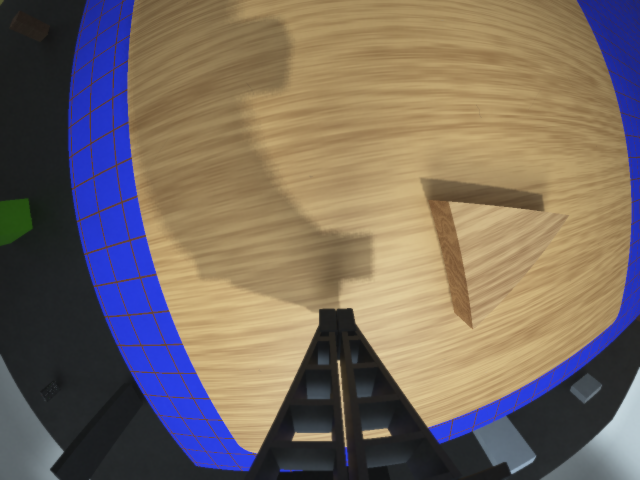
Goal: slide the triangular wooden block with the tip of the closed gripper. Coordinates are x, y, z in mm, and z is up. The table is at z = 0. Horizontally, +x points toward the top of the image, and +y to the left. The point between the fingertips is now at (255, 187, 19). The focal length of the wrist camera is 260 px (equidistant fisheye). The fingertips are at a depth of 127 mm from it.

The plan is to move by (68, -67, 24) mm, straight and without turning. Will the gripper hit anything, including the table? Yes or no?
No

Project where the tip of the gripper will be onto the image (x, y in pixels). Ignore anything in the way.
(496, 192)
